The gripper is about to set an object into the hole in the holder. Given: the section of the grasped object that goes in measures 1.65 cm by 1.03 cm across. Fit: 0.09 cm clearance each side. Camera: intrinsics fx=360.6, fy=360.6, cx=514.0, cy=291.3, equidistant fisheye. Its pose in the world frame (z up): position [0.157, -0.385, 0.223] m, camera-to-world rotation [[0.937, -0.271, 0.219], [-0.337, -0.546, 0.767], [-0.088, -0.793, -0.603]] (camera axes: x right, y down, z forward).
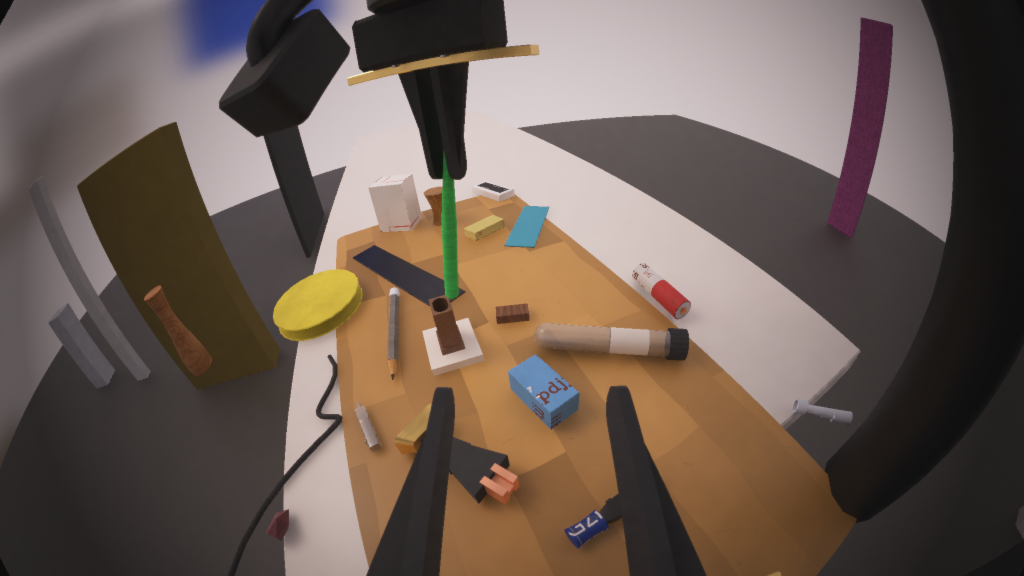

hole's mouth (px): [440, 304]
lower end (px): [452, 295]
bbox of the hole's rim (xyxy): [432, 297, 448, 311]
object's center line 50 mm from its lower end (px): [449, 238]
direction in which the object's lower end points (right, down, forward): [-0.06, 0.82, 0.57]
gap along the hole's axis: 6.0 mm
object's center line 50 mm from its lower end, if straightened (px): [439, 240]
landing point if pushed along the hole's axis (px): [453, 301]
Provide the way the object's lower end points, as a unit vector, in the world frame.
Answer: [-0.15, 0.01, -0.99]
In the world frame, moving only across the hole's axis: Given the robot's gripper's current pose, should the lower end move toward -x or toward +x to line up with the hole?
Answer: -x
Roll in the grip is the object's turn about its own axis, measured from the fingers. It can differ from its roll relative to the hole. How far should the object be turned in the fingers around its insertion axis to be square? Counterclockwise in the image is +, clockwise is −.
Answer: -26°
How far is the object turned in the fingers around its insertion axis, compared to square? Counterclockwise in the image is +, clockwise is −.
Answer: 26°
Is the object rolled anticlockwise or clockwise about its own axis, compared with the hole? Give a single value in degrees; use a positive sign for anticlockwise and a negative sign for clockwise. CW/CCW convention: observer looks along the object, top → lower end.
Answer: -15
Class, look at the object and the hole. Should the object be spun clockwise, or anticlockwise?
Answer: anticlockwise
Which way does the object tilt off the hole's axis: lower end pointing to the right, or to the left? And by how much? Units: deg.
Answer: left, 9°
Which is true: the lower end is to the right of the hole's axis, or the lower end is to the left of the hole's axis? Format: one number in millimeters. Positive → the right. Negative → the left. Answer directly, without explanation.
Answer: 11.0
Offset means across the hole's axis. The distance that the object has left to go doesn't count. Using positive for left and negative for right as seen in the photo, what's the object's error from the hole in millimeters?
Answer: -11.0 mm
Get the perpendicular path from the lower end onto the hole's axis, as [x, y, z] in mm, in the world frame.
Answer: [-11.0, 1.2, 0.0]
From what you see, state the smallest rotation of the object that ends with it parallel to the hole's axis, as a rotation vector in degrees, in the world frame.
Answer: [0, -9, 0]
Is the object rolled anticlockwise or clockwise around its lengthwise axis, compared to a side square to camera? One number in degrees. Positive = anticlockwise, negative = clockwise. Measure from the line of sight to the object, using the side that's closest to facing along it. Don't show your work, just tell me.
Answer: -5
